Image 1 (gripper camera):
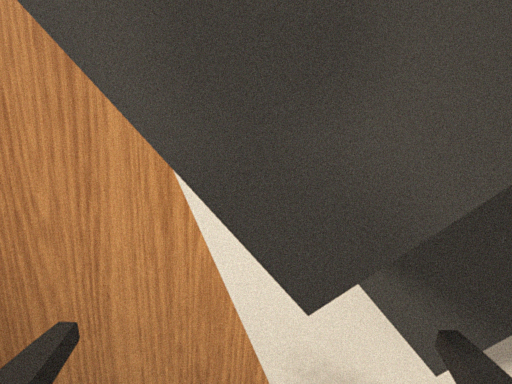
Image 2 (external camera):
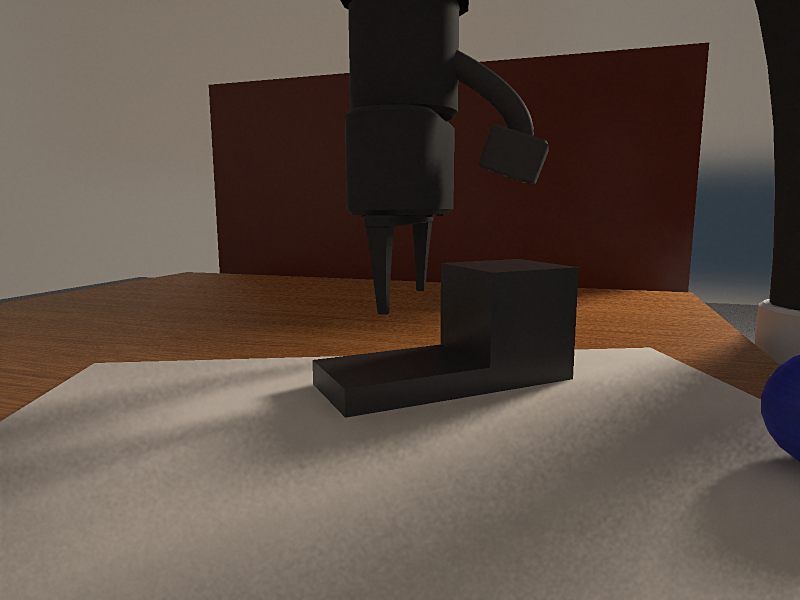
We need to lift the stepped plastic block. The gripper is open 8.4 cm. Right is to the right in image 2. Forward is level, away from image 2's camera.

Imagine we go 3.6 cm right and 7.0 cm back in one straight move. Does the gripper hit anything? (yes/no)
yes
